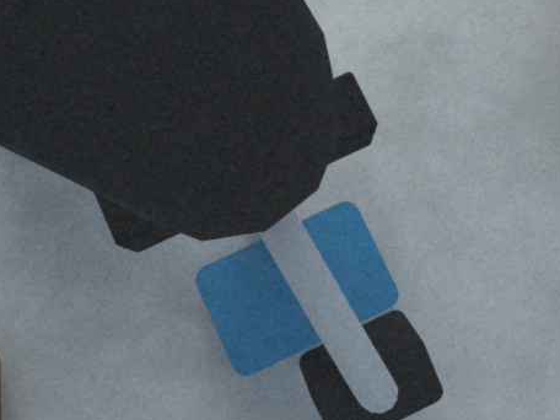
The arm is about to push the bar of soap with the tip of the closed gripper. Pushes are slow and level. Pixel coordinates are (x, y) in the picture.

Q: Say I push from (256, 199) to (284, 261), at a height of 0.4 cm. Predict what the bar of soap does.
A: It slides along with almost no turn.
